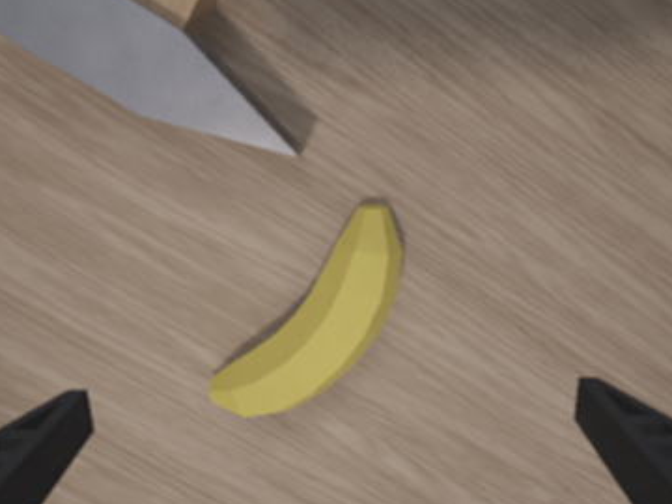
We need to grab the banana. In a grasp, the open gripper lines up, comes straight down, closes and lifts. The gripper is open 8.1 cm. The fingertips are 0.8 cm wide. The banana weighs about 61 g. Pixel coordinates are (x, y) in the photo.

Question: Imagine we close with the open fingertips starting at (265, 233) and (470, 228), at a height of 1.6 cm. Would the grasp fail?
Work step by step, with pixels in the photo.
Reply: Way in: clear.
The fingers overlap it by 0.5 cm from their tips.
They meet a corner or a slope.
That's too steep for friction to hold.
Answer: Yes.
